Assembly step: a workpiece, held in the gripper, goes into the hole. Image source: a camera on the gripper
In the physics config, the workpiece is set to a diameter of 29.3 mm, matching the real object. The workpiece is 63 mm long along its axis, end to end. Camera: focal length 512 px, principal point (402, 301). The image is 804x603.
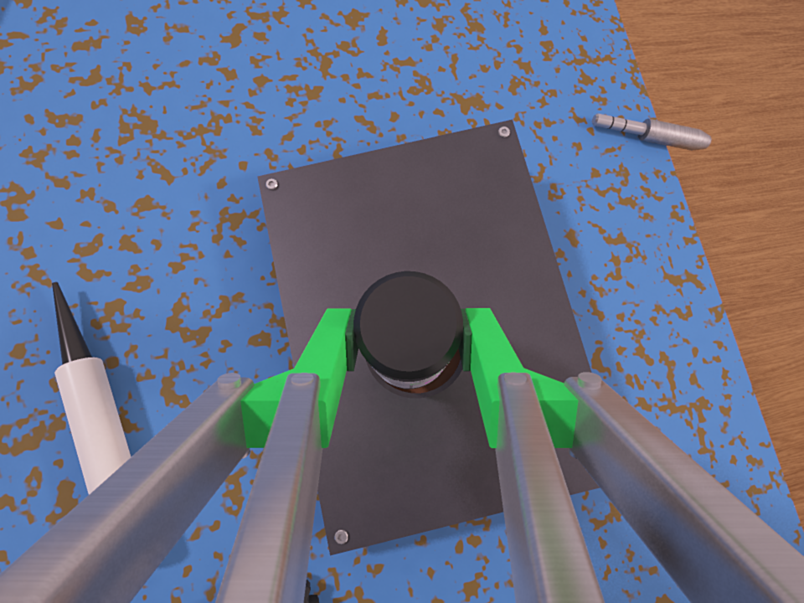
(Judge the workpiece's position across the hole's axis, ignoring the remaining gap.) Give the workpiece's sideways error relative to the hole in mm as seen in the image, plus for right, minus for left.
-2.7 mm
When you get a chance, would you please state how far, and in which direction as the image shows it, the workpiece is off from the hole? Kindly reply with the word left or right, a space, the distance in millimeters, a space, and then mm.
left 2.7 mm
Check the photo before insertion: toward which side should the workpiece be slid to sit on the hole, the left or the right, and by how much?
The right, 2.7 mm
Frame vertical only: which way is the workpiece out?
Toward the bottom
